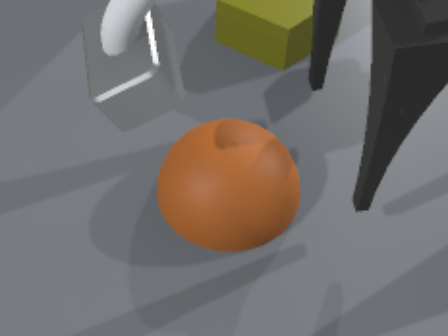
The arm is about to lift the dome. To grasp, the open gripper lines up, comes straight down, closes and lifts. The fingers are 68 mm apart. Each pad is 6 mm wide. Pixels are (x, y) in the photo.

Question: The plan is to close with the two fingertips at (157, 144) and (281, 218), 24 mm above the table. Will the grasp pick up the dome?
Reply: No
